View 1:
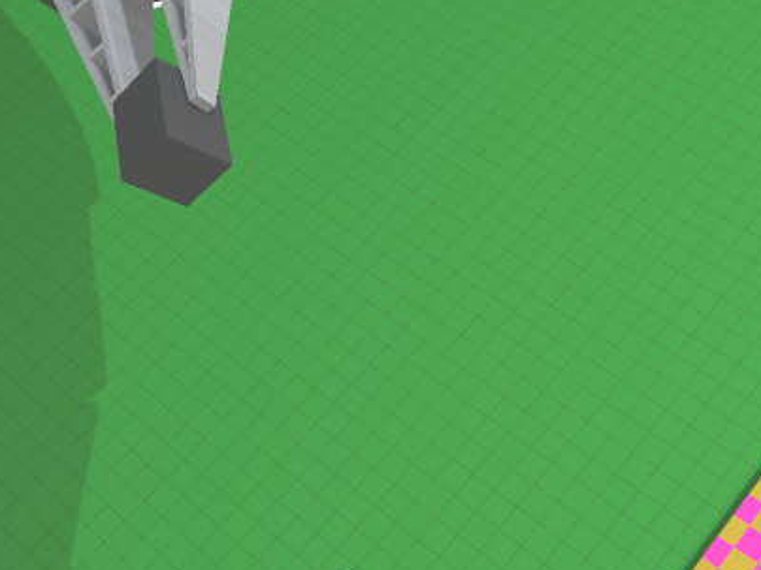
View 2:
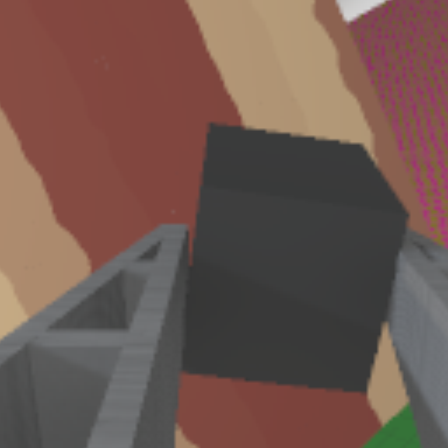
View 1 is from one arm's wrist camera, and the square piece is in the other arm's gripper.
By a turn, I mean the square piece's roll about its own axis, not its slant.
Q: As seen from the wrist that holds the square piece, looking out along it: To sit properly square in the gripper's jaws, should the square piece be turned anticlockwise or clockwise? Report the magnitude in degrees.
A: anticlockwise, 7.9°
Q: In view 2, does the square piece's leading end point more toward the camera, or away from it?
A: away
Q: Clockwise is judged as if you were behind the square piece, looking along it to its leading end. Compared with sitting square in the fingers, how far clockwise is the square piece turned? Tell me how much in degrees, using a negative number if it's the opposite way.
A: 7.9
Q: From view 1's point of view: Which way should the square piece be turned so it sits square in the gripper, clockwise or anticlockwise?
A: clockwise
